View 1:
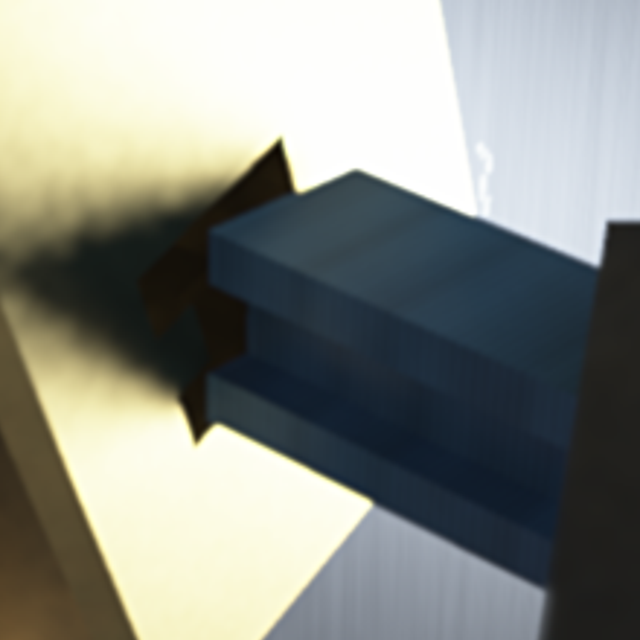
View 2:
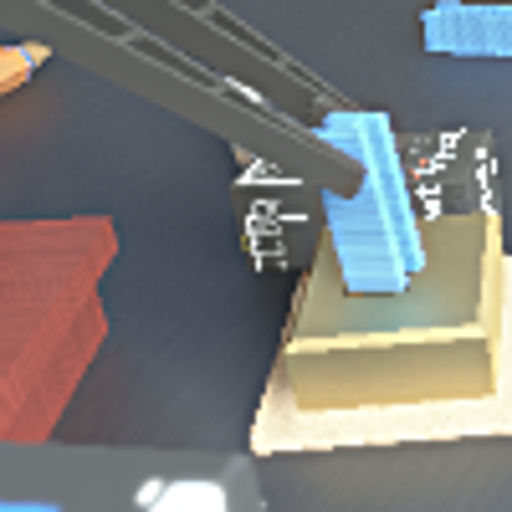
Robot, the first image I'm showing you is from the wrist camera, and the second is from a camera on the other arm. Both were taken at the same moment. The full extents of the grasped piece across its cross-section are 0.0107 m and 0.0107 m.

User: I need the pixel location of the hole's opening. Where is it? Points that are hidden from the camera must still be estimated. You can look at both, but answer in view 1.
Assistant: (238, 292)

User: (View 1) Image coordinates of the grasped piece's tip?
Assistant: (275, 289)

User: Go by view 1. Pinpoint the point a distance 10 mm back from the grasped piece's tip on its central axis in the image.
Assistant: (429, 359)

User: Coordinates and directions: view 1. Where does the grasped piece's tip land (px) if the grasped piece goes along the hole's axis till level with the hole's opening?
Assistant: (265, 285)

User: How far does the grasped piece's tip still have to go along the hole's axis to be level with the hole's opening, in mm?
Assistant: 0.7 mm

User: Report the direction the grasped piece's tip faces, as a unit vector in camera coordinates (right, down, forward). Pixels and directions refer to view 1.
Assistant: [-0.81, -0.38, 0.44]

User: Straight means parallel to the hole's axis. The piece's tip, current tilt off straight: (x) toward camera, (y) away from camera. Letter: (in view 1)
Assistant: y

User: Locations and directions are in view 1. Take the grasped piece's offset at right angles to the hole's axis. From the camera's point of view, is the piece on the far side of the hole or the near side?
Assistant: The far side

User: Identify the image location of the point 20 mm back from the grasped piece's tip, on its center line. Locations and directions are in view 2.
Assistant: (359, 177)

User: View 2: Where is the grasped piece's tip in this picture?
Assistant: (387, 279)

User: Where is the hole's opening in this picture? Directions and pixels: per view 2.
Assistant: (378, 280)

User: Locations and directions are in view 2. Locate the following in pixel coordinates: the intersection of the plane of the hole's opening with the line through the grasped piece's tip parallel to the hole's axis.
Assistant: (388, 282)

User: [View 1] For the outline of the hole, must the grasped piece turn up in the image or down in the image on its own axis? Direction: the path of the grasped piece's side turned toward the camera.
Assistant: Down

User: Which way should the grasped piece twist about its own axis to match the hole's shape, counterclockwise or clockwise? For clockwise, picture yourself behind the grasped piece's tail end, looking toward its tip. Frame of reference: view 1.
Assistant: Counterclockwise

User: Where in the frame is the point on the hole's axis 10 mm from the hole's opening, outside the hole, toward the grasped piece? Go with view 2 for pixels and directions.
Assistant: (369, 230)

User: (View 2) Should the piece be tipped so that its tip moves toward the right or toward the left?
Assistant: Its tip should move toward the left.

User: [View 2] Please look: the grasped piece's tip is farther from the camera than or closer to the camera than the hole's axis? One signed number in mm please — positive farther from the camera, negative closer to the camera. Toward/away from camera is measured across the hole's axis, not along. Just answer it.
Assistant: -1.4
